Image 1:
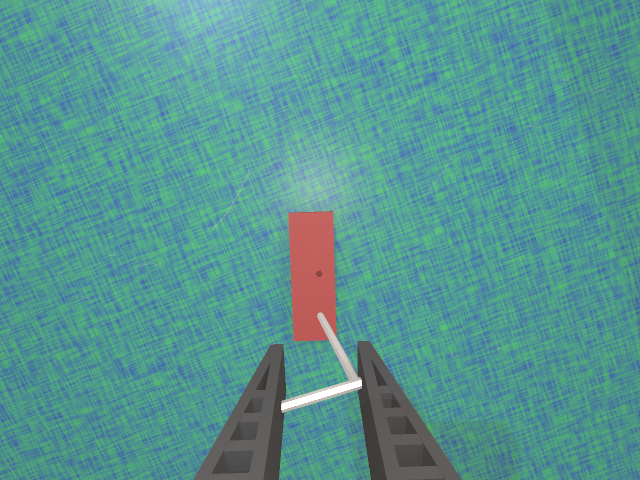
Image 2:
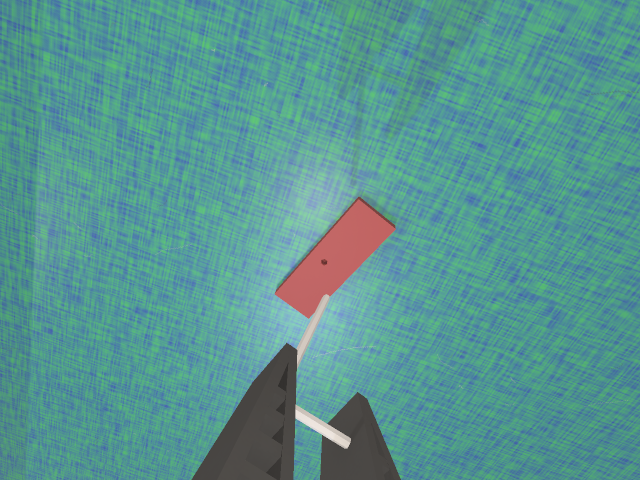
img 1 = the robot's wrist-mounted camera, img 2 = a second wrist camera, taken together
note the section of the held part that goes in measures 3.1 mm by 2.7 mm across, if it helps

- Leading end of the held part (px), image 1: (320, 315)
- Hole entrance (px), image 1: (319, 273)
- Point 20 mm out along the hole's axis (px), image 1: (319, 282)
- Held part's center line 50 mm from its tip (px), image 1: (345, 361)
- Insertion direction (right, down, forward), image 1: [-0.01, -0.13, 0.99]
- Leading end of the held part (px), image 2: (326, 297)
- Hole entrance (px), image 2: (324, 262)
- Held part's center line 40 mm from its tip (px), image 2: (301, 348)
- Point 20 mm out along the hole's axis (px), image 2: (320, 280)
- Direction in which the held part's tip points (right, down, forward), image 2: [0.23, -0.30, 0.93]
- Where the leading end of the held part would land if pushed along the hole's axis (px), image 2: (335, 250)
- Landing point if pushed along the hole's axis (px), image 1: (319, 289)
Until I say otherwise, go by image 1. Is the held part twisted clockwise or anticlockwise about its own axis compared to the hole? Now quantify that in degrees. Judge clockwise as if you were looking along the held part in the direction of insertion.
Hard to tell from this view: probably between 15 deg clockwise and 28 deg anticlockwise. A closer look or another angle would help.
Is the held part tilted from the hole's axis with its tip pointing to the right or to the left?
Left
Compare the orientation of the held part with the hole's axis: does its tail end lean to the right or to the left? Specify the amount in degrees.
Right, 9 deg
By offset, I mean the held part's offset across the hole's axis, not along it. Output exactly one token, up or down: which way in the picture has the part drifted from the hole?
down
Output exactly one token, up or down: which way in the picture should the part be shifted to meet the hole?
up
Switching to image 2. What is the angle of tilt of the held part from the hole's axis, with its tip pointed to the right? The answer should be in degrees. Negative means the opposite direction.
+8
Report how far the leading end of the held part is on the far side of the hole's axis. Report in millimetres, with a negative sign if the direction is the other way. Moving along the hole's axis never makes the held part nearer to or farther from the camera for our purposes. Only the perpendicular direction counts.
-8
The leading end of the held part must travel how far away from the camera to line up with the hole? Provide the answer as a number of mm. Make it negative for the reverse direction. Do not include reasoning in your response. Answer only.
+8
